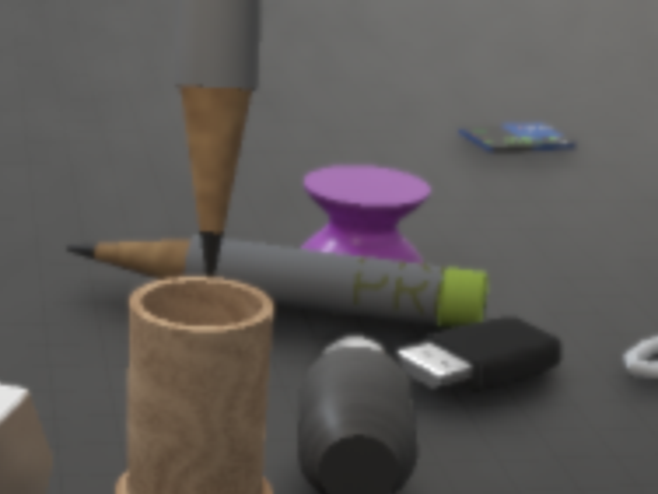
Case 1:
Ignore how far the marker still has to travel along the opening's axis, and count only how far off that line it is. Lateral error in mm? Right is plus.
1.4 mm
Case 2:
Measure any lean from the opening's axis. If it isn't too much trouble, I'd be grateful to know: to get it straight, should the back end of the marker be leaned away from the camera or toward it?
Toward
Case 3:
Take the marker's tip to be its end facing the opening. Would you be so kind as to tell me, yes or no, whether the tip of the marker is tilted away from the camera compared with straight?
No
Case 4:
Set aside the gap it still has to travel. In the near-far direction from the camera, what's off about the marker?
It's too far from the camera.
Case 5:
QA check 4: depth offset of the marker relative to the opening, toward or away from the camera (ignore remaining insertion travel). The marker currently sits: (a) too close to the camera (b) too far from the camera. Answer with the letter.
b
